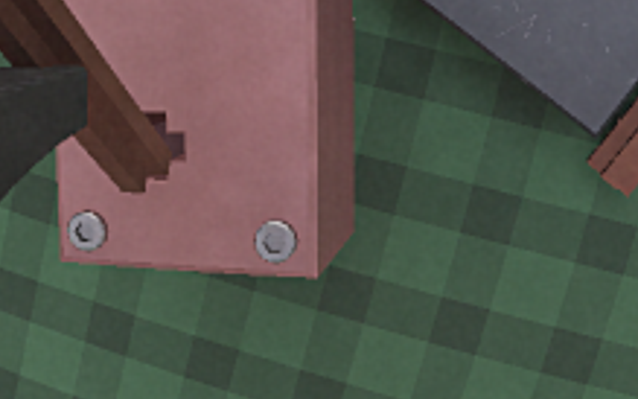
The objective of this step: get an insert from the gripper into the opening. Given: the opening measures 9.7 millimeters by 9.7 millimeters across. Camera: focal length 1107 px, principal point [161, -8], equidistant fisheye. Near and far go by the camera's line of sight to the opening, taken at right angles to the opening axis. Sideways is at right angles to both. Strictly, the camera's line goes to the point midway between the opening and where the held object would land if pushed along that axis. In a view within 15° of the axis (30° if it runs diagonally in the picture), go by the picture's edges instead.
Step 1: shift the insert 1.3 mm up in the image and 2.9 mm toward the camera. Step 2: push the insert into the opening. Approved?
No. That move goes the wrong way. Tilt the insert's rear end 28.2 degrees down in the image and 14.1 degrees away from the camera, pivoting on its tip. Move the insert 1.3 mm up in the image and 2.9 mm away from the camera. Then push it straight in.

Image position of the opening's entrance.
[151, 146]

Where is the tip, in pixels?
[138, 162]

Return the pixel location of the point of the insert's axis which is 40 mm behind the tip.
[17, 8]

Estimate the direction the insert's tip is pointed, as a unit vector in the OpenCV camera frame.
[0.29, 0.51, 0.81]

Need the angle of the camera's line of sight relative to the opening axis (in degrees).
21.7 degrees

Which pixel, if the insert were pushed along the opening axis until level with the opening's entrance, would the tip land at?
[173, 147]

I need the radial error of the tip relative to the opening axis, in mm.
3.2 mm
